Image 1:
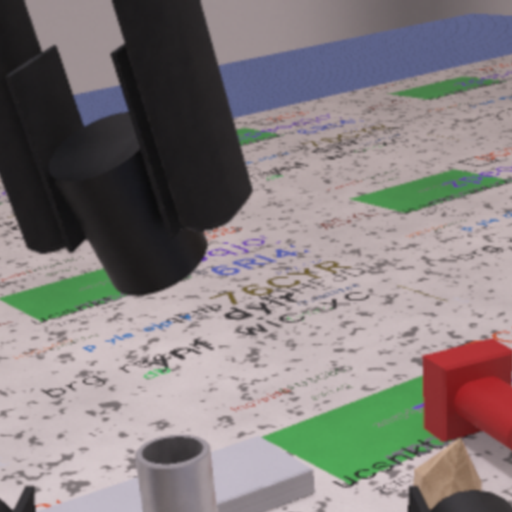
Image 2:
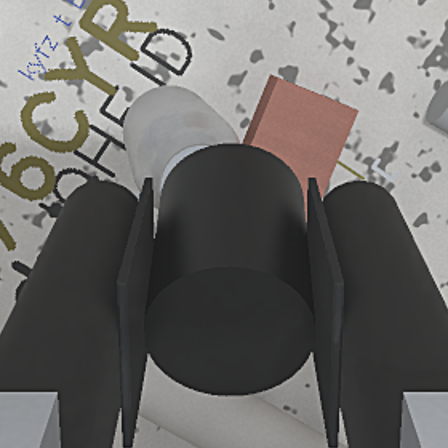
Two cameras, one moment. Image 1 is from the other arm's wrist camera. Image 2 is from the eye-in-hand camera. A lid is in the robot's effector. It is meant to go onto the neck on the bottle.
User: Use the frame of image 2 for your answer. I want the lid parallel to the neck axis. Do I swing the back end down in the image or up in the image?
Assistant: up
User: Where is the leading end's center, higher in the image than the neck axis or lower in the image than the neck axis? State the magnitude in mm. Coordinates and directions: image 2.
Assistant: higher, 5.6 mm
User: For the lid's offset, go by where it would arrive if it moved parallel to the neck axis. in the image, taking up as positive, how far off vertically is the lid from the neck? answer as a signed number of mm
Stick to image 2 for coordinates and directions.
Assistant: +5.6 mm
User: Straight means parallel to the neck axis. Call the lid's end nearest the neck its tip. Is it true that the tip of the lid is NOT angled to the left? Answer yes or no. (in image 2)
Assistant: yes
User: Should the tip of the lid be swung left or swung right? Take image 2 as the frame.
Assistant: It should be swung left.
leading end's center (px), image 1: x=159, y=261
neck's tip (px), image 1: x=172, y=450
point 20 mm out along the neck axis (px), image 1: x=161, y=364
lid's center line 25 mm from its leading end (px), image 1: x=107, y=161
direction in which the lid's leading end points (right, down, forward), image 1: [0.36, 0.66, 0.66]
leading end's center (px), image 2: x=232, y=203
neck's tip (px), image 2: x=202, y=186
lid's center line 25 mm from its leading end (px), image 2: x=229, y=315
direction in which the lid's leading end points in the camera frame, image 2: [0.01, -0.53, 0.85]
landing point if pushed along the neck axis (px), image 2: x=200, y=157
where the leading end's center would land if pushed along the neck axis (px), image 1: x=181, y=438
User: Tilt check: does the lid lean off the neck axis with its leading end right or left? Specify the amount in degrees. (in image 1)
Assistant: right, 18 degrees
